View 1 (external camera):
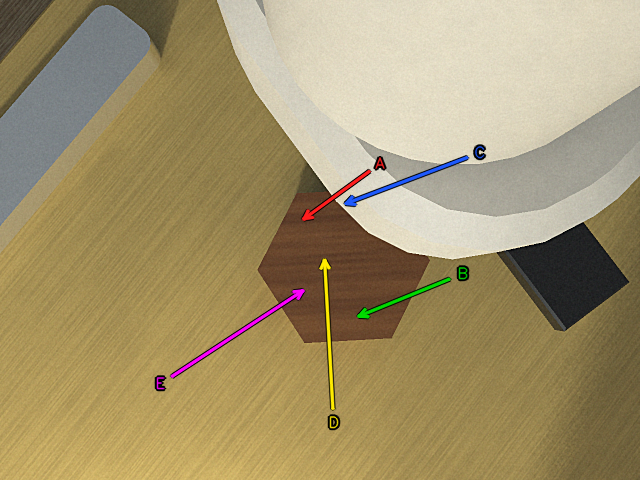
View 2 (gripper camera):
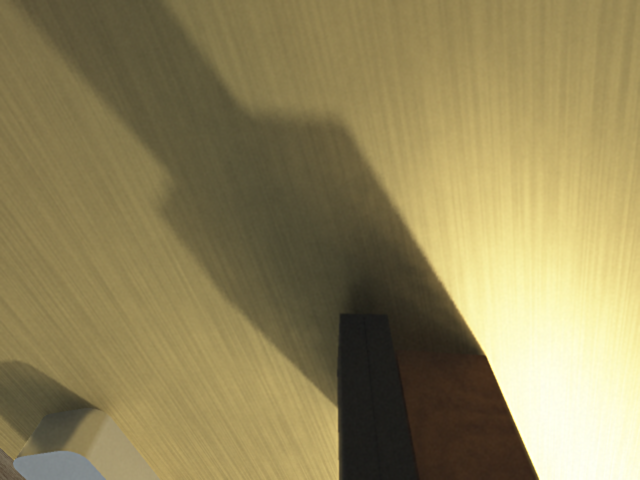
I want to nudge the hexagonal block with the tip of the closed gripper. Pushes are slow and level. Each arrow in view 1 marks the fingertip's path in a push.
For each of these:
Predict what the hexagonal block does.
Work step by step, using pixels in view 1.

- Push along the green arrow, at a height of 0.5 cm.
Center of mass: (341, 267)
Path: (449, 279) to (359, 316)
Looking along the push, its line passes 1.8 cm left of the center of mass.
Pushing on the left turns it clockwise.
Answer: It slides, and turns clockwise by about 25° (seen from above).
